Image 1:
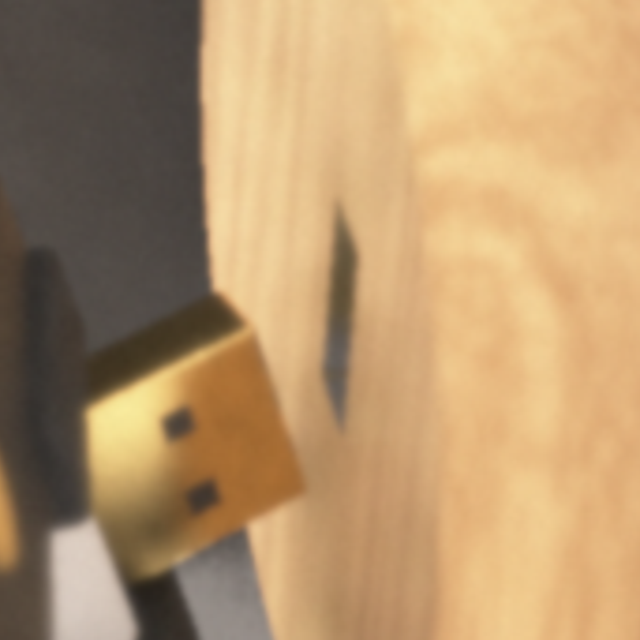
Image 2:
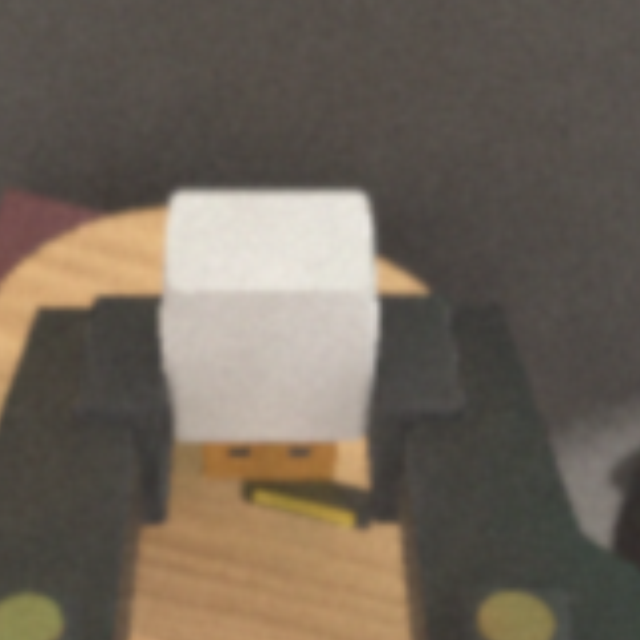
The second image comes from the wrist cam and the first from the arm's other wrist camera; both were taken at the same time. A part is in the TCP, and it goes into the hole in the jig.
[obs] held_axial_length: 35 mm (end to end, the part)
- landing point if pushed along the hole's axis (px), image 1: [333, 385]
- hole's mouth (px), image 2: [307, 495]

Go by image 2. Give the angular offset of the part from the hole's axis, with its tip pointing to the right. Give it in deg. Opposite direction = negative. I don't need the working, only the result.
10
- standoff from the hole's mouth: 3.8 mm
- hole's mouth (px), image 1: [339, 317]
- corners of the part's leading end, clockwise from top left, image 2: [204, 435], [334, 434], [336, 479], [203, 480]
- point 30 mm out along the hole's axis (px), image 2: [418, 267]
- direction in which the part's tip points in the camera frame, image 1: [0.89, -0.42, 0.17]

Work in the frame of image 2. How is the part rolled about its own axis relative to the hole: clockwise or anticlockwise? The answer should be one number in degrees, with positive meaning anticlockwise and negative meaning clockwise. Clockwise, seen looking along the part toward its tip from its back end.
6

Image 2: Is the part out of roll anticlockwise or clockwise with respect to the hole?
anticlockwise
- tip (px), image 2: [269, 457]

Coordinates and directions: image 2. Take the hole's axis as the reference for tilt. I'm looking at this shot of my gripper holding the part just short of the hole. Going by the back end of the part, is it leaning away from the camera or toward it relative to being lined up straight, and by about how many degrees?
Toward the camera, 19°

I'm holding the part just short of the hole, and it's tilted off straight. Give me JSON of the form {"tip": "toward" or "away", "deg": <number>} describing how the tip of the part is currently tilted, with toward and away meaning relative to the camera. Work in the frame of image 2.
{"tip": "away", "deg": 19}
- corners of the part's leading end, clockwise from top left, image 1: [220, 286], [256, 327], [310, 493], [274, 450]
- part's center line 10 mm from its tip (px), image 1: [103, 474]
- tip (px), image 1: [265, 390]
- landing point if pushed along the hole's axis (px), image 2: [258, 482]
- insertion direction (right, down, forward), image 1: [0.99, -0.07, 0.10]
